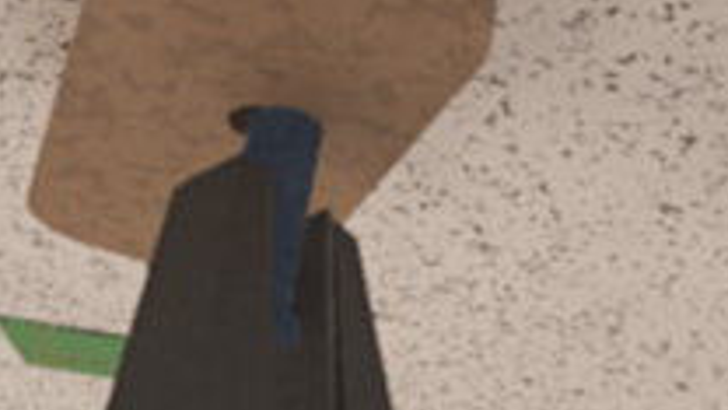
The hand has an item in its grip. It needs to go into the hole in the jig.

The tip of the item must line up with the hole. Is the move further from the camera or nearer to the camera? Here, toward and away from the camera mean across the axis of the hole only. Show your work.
Tip at [286, 125], hole at [264, 125]
Gap along the axis ≈ 1.3 mm
Pushed straight in, it lands at [288, 115]
Its miss has a component of 14.7 px nearer to the camera
Scale that way ≈ 4.43 px/mm
Offset = 14.7 / 4.43 = 3.3 mm
Final answer: Further

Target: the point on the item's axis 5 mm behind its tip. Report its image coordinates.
[278, 166]

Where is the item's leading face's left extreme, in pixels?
[249, 117]

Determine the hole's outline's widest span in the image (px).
76

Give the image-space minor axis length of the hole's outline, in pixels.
36

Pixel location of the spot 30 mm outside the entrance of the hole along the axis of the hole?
[209, 381]

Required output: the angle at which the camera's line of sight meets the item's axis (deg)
61

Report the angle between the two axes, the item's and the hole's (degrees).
0
